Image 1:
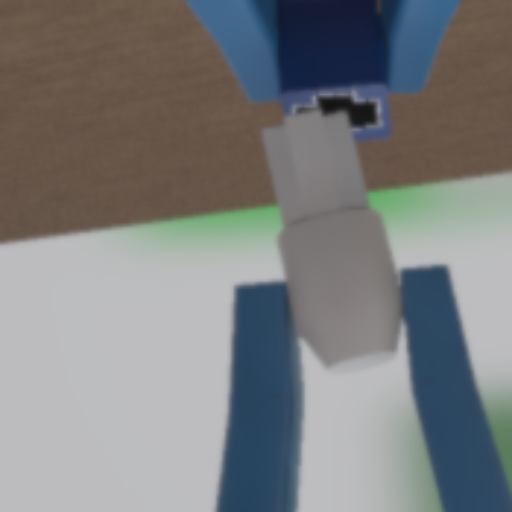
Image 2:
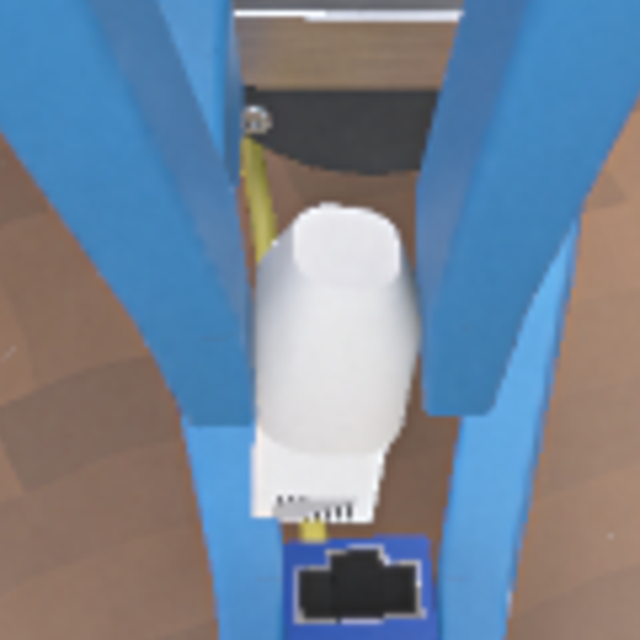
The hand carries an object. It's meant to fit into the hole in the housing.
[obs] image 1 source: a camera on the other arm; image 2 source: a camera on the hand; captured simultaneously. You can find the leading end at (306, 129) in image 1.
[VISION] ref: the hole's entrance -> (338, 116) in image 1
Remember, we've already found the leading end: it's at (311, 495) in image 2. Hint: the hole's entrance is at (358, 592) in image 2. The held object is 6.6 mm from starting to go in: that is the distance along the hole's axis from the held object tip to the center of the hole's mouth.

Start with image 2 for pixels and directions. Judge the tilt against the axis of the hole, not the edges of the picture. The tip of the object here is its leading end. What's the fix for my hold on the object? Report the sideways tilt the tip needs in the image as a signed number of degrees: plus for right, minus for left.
9°

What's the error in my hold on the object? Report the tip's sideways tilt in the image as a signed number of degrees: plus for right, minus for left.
-9°

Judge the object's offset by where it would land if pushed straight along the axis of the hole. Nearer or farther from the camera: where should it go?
nearer

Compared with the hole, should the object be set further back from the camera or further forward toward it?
Further forward

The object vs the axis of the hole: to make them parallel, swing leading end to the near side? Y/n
Yes

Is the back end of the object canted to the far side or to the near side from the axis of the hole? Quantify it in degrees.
Near side, 7 degrees
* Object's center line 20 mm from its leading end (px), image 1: (338, 264)
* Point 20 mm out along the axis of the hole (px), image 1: (346, 237)
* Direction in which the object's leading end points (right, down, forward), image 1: [-0.25, -0.93, 0.27]
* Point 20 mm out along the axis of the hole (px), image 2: (348, 450)
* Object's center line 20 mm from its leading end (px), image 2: (330, 360)
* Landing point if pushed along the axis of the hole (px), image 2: (316, 539)
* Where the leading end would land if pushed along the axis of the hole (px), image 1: (304, 90)

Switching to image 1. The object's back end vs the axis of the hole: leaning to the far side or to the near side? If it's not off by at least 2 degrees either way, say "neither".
Far side

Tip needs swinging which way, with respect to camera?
Away from the camera.
